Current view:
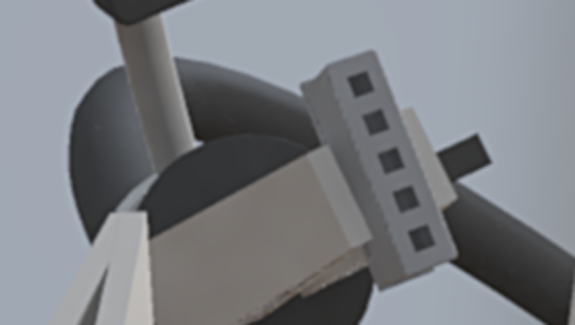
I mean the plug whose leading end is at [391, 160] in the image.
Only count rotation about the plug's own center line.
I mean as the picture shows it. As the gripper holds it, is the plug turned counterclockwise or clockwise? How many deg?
4.8 degrees clockwise
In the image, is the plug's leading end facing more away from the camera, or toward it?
Toward
